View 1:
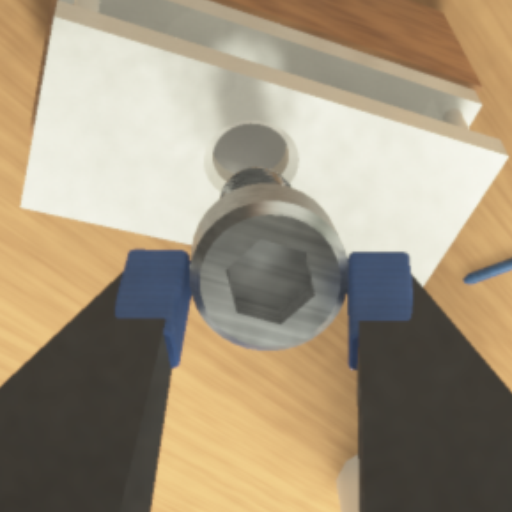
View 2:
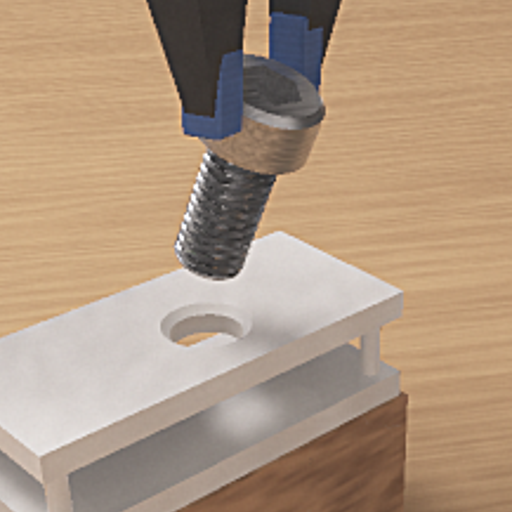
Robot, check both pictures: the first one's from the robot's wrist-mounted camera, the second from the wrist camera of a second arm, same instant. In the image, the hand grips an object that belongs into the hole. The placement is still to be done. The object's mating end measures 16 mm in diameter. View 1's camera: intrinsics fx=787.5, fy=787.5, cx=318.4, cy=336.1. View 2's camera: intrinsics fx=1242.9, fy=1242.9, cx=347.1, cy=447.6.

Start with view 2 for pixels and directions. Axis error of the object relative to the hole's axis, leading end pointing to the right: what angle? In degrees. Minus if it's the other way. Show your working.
Leading end at (207, 258)
30 mm back along its center line: (247, 145)
If it were straight, that would be at (199, 127)
The difference has a component of 46.7 px to the right
At about 4.89 px/mm, that's 46.7 / 4.89 = 9.6 mm
Its rear end leans asin(9.6 / 30) = 19° that way, so its leading end points to the left
=> -19
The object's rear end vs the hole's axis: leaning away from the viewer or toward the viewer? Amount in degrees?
toward, 11 degrees
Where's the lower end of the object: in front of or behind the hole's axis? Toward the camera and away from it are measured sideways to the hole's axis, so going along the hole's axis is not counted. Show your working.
View 2: leading end at (207, 258), hole at (206, 324)
View 1: leading end at (257, 204), hole at (251, 162)
Let g be the gap along the axis, d the offset away from view 2's camera, and s the offset to the right in view 2
s ≈ 1.4 mm
In view 2 it looks 14.3 mm out along the axis: 0.87 g + 0.49 d = 14.3
In view 1 it looks 0.0 mm across the axis (right is positive): -0.88 d - 0.48 s = 0.0
Solving: g = 16.9 mm, d = -0.8 mm
=> in front
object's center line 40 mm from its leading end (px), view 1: (269, 273)
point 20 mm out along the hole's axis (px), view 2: (200, 244)
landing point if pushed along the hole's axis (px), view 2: (212, 325)
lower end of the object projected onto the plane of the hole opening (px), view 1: (250, 156)
